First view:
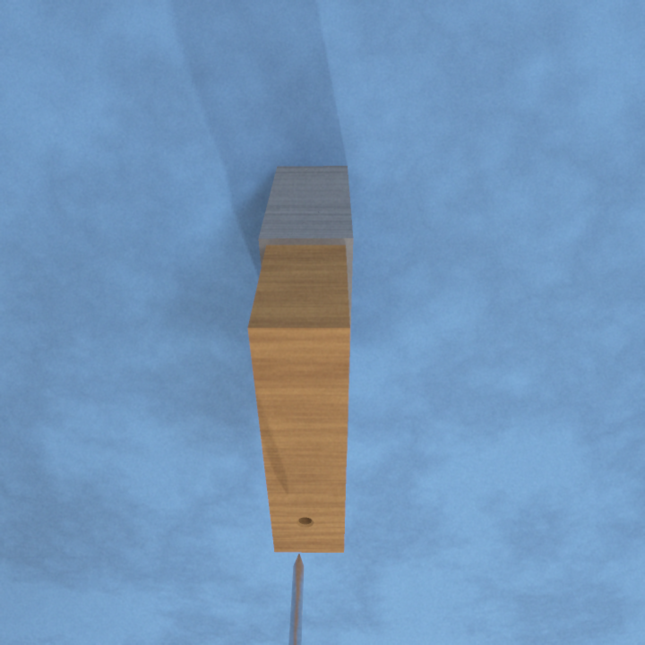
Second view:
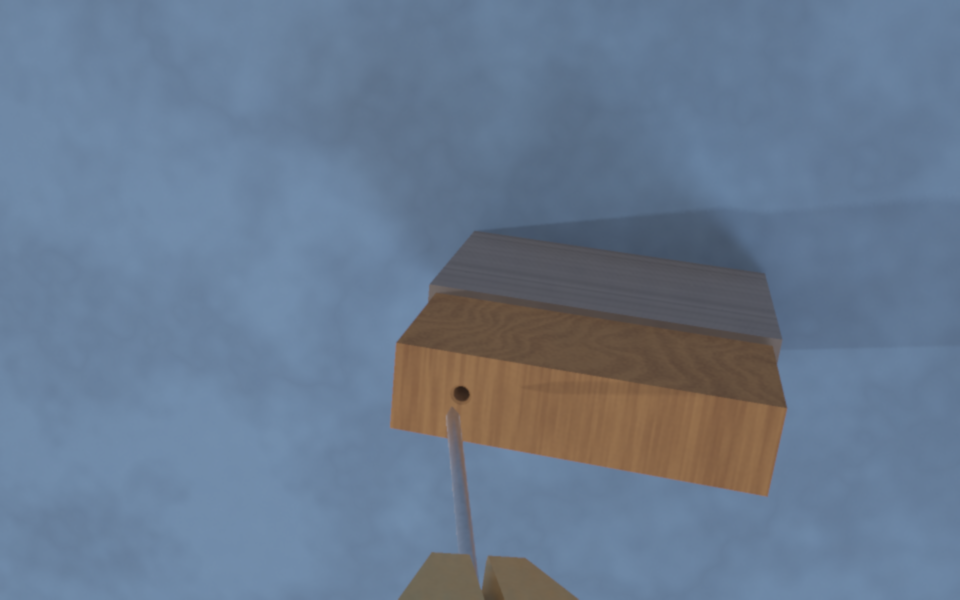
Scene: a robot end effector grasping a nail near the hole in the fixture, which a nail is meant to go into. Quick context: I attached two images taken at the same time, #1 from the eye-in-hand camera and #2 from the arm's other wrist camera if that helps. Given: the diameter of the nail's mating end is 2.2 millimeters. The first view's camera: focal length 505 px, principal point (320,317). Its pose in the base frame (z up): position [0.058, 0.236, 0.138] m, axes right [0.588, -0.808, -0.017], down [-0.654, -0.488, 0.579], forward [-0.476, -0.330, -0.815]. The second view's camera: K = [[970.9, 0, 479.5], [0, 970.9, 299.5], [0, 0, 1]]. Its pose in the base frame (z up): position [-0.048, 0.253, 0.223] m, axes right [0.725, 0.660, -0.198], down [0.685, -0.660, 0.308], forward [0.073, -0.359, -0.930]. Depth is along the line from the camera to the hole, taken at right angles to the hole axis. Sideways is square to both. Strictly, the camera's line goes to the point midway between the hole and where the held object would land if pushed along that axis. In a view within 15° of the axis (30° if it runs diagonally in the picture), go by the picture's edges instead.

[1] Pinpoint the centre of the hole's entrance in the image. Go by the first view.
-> (305,522)
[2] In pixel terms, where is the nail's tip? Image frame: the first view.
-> (299,554)
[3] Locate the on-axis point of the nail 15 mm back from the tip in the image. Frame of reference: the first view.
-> (296,618)
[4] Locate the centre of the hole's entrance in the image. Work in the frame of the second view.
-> (460,394)
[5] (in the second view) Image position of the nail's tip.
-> (451,407)
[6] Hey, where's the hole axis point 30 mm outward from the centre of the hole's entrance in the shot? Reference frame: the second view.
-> (415,477)
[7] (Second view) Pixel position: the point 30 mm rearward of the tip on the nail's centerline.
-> (462,509)
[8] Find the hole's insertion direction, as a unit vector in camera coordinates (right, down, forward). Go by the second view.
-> [0.20, -0.31, 0.93]
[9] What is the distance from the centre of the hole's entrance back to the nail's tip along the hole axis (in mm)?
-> 7.3 mm
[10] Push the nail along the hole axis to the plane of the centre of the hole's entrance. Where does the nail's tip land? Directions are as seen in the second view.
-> (461,389)
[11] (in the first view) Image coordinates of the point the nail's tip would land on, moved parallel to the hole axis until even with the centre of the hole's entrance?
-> (300,522)
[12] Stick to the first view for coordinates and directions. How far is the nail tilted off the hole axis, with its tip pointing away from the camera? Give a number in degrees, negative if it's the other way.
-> 16
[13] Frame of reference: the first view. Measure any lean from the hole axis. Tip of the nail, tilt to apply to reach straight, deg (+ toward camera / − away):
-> 16°
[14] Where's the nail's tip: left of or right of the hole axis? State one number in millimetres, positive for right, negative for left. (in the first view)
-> -1.0
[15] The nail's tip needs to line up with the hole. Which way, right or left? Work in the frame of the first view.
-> Right
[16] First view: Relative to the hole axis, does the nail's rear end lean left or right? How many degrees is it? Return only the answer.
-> 0 degrees
